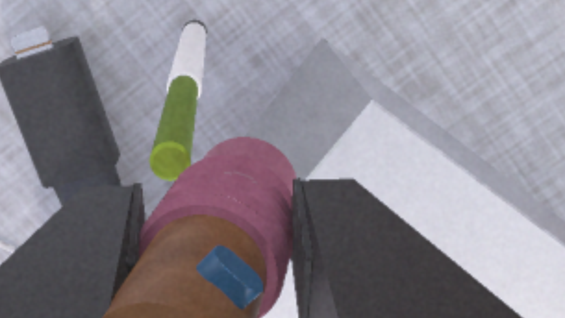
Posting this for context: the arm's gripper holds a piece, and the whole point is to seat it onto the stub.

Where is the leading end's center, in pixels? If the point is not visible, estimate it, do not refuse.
[246, 185]

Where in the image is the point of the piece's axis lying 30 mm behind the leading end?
[203, 277]

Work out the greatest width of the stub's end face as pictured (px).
33 px

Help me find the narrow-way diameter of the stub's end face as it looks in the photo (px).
32 px

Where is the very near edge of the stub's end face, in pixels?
[170, 146]

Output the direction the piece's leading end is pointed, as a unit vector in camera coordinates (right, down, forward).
[0.24, -0.35, 0.91]

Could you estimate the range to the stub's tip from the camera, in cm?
11.9 cm

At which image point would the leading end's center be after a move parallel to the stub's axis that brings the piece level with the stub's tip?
[245, 175]

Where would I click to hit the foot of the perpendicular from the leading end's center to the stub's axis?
[168, 171]

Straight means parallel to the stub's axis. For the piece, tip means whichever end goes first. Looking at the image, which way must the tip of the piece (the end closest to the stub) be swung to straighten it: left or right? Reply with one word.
left

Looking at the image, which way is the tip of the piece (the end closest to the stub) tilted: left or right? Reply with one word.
right

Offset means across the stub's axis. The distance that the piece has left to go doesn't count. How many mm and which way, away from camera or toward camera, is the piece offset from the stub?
1.7 mm away from the camera.

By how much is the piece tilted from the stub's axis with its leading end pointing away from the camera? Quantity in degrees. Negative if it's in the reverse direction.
-1.7
